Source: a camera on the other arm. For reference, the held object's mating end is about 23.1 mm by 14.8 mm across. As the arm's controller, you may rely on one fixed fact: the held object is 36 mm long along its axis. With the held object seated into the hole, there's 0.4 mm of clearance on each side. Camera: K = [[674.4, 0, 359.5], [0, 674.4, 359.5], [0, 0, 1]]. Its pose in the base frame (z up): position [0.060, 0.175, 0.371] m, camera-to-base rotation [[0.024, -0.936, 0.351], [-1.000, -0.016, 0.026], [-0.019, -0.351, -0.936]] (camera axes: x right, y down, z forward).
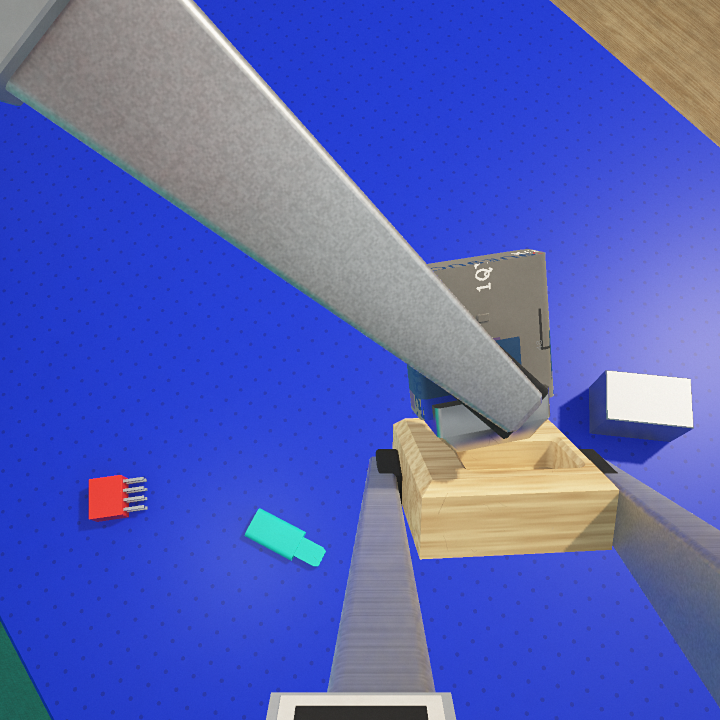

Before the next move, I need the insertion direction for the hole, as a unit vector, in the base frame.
[-0.80, 0.00, -0.60]
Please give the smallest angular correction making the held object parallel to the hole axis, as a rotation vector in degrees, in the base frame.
[5, 0, -6]
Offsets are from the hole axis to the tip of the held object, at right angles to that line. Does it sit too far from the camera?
No.
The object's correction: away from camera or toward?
Away from the camera.
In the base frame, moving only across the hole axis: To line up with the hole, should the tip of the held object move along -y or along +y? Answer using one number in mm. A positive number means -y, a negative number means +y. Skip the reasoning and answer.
7.7
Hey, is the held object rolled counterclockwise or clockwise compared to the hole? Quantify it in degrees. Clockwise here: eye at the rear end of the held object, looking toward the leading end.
Counterclockwise, 5°
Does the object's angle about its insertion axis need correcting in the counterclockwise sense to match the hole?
No.
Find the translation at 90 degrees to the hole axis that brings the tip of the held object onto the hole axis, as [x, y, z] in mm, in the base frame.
[3.7, -7.7, -5.0]
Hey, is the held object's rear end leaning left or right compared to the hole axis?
Left
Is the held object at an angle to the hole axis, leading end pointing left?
No
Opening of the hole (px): (514, 452)
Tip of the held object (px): (484, 436)
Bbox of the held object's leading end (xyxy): [439, 420, 531, 452]
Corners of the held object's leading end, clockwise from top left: (439, 434), (511, 420), (531, 437), (455, 452)
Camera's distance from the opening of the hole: 15.1 cm
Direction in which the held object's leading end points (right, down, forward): [0.13, 0.96, 0.27]
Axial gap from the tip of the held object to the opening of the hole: 6.1 mm
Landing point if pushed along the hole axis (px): (482, 463)
